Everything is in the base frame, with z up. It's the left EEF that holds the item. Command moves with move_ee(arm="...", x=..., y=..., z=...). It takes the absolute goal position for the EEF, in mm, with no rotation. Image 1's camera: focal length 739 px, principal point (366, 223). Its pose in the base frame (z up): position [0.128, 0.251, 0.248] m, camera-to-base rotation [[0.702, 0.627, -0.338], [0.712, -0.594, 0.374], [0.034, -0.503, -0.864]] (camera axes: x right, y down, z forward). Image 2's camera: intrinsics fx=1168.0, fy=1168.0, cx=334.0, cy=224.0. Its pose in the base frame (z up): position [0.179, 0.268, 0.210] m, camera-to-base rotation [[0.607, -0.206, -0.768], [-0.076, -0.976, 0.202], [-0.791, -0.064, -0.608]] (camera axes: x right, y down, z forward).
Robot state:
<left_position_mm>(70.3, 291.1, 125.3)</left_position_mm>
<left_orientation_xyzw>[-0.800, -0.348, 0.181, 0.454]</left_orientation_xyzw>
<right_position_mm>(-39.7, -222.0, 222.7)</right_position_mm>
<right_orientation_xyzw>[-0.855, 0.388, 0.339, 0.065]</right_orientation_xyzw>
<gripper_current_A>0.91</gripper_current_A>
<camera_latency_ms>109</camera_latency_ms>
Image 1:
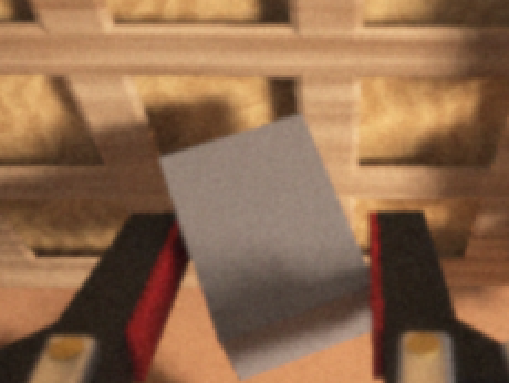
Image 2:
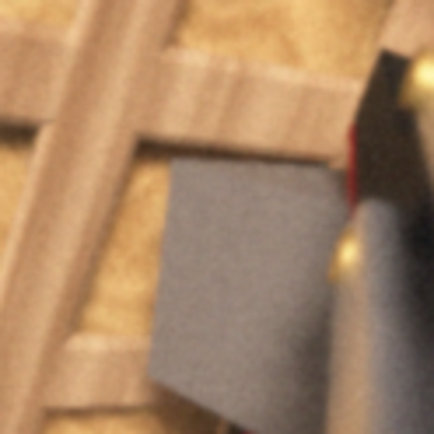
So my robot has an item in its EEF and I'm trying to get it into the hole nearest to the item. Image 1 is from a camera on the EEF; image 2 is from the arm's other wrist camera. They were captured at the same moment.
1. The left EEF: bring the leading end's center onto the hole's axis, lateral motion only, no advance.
move_ee(arm="left", x=67.4, y=288.0, z=124.6)
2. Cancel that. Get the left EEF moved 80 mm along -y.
move_ee(arm="left", x=70.3, y=211.1, z=125.3)
